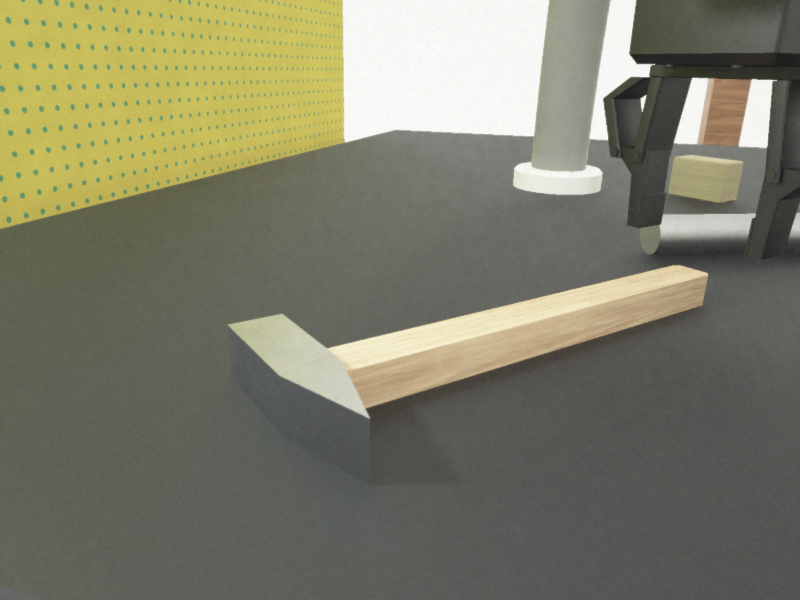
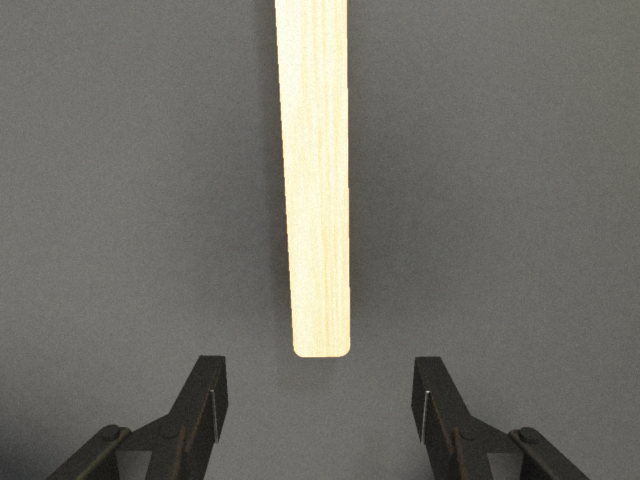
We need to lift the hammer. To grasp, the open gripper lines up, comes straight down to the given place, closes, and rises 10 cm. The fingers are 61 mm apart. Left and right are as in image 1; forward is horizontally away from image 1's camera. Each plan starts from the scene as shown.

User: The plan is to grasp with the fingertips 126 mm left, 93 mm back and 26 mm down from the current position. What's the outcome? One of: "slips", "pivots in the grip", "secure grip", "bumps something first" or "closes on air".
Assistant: secure grip

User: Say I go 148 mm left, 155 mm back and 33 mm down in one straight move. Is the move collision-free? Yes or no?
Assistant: No

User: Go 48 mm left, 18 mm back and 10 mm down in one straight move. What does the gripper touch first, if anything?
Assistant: Nothing
